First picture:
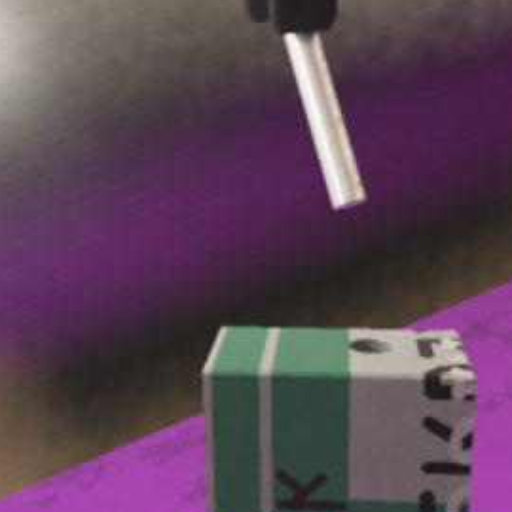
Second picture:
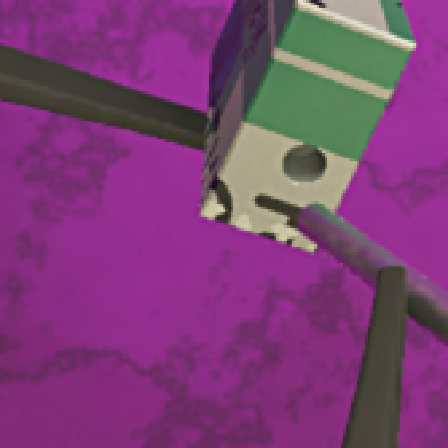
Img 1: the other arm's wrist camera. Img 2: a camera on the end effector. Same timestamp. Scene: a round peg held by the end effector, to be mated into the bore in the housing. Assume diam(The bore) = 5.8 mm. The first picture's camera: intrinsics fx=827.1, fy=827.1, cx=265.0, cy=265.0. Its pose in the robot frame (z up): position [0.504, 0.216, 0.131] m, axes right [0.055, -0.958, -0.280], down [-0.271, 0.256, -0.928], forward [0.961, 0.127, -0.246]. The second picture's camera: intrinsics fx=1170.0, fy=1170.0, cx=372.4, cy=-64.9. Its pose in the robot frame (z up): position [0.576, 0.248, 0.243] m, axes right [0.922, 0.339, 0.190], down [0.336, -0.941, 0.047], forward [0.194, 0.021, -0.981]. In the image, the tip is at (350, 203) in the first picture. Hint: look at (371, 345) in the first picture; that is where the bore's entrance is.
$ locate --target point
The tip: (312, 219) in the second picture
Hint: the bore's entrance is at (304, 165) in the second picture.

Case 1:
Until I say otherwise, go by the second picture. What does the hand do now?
Tilt the round peg's back end 25° left and 6° away from the camera, pivoting on its tip. Move the round peg 3 mm away from the camera. Then slide it straight in.
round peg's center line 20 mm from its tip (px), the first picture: (307, 56)
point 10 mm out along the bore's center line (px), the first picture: (373, 272)
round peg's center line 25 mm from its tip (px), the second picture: (432, 308)
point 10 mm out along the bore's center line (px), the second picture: (308, 204)
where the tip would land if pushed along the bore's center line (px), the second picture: (305, 141)
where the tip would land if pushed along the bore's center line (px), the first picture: (347, 348)

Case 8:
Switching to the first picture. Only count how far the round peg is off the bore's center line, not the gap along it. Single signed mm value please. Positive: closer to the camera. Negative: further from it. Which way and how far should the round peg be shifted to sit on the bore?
-1
